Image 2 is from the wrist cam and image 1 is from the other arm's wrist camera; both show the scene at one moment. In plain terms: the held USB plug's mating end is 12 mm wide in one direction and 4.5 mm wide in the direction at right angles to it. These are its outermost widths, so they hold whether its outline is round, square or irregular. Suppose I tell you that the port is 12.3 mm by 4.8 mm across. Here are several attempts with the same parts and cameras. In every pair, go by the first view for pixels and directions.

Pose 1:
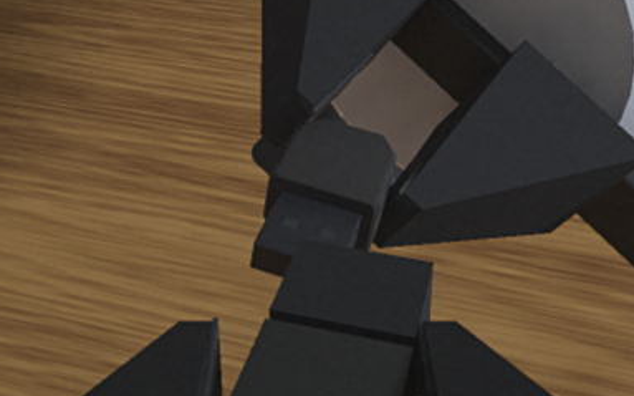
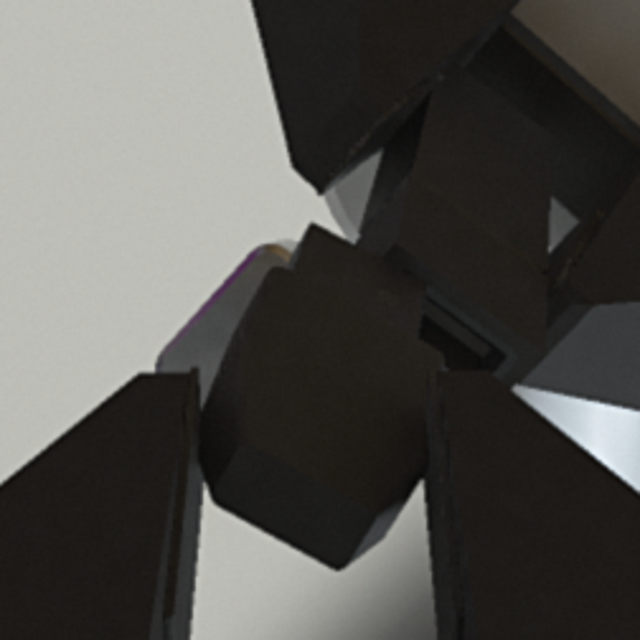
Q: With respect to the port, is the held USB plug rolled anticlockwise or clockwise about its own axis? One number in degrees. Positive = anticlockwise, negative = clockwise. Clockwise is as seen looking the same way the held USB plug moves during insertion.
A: 9
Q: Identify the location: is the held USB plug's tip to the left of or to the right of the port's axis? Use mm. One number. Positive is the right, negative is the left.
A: -8.9
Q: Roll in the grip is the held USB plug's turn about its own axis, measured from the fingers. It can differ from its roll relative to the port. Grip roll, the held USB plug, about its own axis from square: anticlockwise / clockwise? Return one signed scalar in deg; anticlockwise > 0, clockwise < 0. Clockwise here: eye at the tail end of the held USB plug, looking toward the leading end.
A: -26
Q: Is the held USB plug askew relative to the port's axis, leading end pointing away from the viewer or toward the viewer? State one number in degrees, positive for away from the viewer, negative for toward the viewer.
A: 0
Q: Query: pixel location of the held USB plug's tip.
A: (294, 269)
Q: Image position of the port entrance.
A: (365, 280)

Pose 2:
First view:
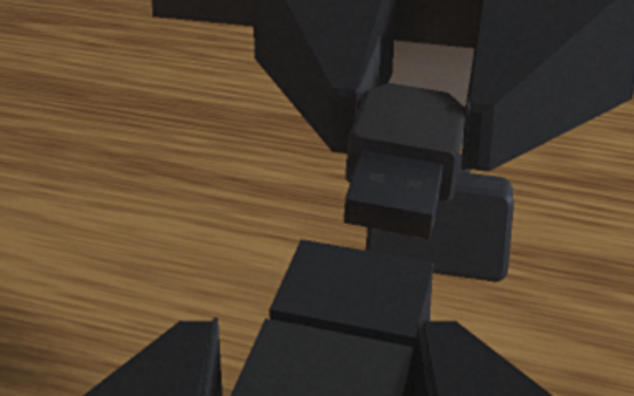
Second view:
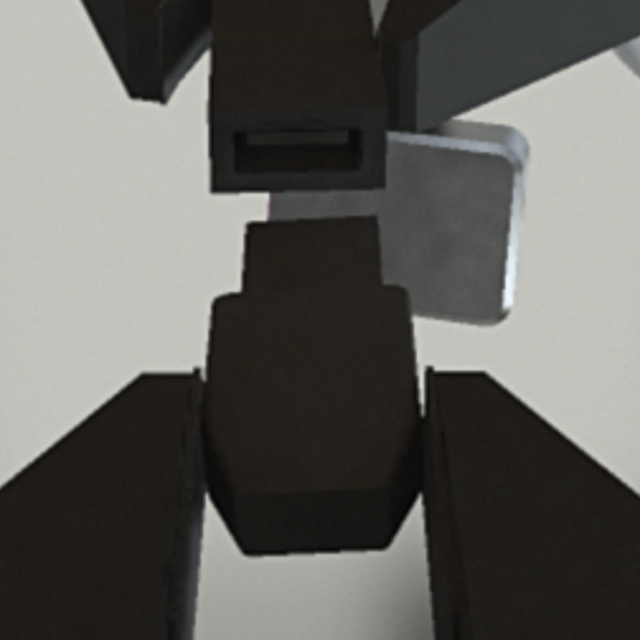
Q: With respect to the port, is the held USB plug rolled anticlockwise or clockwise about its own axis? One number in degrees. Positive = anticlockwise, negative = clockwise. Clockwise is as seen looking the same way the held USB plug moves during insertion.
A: 3
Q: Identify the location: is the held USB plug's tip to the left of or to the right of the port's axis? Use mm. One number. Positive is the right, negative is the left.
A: 0.3
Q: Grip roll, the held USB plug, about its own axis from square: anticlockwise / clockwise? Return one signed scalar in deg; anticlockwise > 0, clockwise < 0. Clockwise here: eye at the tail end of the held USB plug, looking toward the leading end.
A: 3
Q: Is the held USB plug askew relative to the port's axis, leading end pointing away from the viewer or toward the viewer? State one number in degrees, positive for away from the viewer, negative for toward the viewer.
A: -1
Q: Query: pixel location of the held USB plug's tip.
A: (387, 219)
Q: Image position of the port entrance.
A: (365, 280)
